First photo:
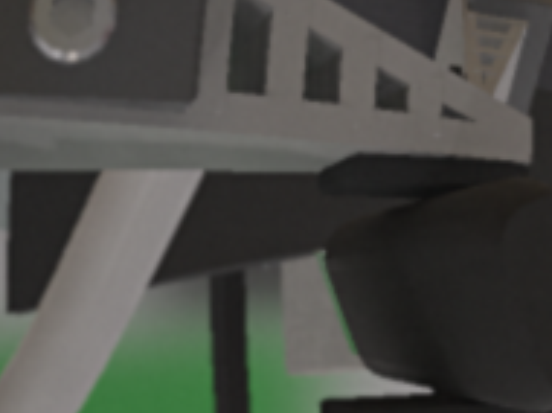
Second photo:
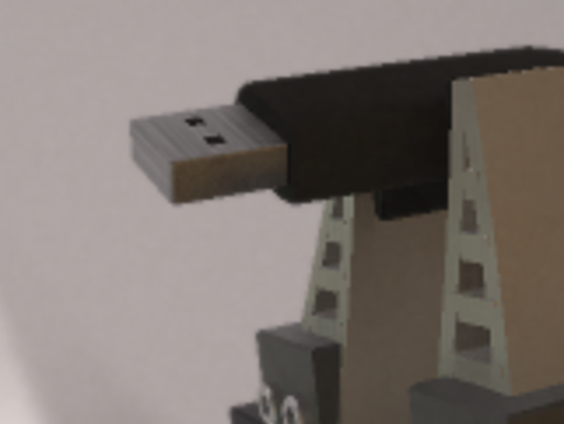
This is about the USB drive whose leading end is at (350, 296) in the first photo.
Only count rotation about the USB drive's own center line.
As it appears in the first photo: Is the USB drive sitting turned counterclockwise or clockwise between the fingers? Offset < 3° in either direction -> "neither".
counterclockwise
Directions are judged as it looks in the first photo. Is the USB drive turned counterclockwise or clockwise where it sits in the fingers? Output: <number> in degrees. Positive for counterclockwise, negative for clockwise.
+22
